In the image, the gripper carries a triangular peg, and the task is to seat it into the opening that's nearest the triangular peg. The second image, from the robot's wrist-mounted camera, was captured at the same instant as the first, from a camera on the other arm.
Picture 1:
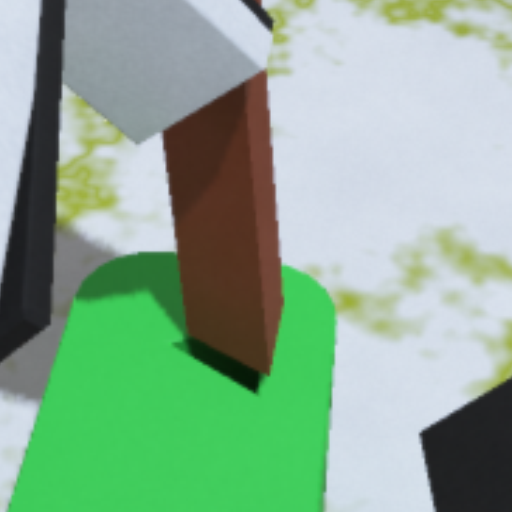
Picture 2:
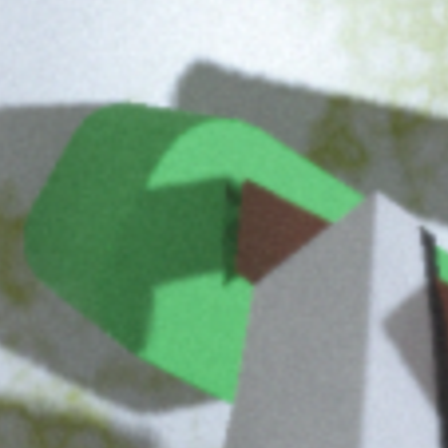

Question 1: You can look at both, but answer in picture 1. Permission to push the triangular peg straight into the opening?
Not yet. Swing the triangular peg's back end 5° to the right and 3° toward the viewer, pivoting on its tip. Shift the triangular peg 2.1 mm to the left. Then push it straight in.
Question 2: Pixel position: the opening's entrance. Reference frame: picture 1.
x=232, y=348
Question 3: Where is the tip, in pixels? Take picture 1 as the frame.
x=247, y=341
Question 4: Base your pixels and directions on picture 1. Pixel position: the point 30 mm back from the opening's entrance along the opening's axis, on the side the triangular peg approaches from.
x=232, y=182
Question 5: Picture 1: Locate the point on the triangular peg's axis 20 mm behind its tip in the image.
x=236, y=228
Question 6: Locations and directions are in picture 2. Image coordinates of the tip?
x=264, y=224
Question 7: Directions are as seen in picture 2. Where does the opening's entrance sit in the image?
x=252, y=234
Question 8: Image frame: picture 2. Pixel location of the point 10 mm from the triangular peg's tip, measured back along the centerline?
x=287, y=238
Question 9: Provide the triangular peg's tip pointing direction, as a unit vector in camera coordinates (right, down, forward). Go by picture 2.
[-0.39, -0.18, 0.90]
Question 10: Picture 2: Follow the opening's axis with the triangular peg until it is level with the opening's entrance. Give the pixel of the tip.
x=259, y=222
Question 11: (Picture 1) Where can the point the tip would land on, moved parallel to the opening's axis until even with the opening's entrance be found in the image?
x=247, y=350
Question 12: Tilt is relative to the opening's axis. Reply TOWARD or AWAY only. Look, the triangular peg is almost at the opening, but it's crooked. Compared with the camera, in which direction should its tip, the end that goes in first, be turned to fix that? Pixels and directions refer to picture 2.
TOWARD
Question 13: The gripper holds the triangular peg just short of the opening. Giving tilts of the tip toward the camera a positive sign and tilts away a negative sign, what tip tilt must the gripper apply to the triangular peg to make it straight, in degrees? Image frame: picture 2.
+3°
